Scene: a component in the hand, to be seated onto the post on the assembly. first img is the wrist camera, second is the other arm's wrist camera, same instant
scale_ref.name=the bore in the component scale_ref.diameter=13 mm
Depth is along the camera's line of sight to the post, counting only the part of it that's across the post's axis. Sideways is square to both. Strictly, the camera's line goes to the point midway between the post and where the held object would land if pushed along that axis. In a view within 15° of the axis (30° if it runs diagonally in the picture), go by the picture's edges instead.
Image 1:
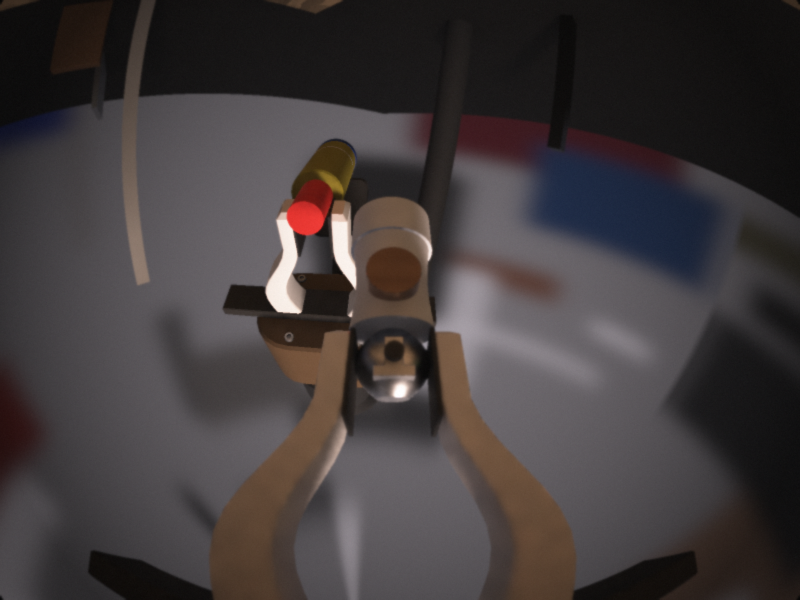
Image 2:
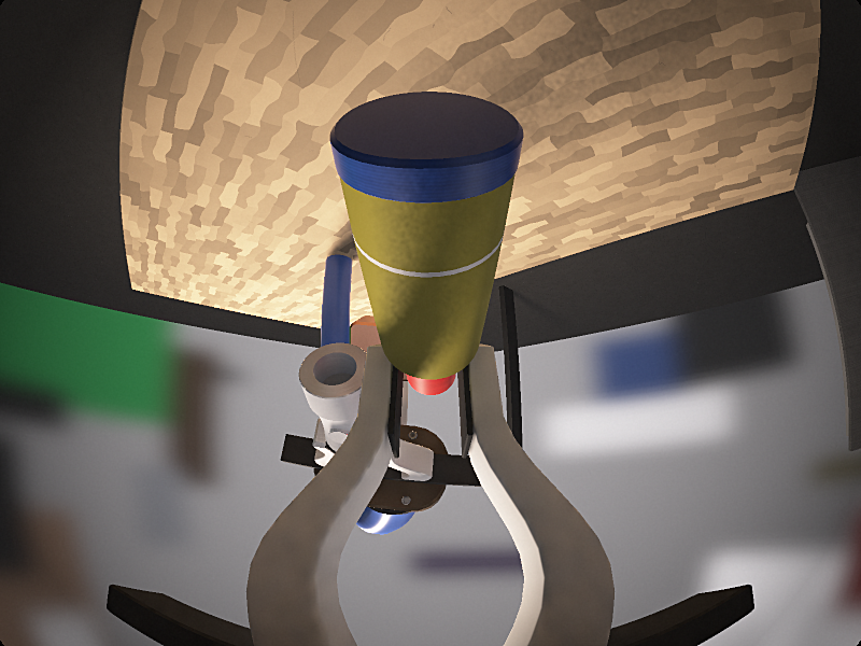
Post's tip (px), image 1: (304, 218)
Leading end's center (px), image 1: (391, 223)
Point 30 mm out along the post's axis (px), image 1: (278, 278)
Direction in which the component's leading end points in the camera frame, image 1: [-0.02, -0.88, 0.48]
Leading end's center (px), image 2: (334, 368)
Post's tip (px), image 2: (431, 372)
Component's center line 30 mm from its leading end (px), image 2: (349, 424)
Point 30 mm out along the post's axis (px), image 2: (431, 408)
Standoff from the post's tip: 7.7 mm
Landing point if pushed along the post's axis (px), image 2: (327, 355)
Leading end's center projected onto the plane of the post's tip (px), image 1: (391, 211)
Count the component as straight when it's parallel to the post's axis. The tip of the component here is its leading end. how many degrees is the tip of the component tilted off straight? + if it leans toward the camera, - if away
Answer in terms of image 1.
+16.2°
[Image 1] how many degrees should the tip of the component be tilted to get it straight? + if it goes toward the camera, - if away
-16.2°
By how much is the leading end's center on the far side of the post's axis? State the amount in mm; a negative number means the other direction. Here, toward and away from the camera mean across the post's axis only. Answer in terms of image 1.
-10.5
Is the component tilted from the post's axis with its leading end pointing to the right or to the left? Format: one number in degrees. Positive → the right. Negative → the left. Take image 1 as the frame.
-6.0
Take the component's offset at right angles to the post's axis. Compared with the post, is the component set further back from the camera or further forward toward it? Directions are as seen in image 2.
Further back
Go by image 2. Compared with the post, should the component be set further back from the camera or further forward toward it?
Further forward
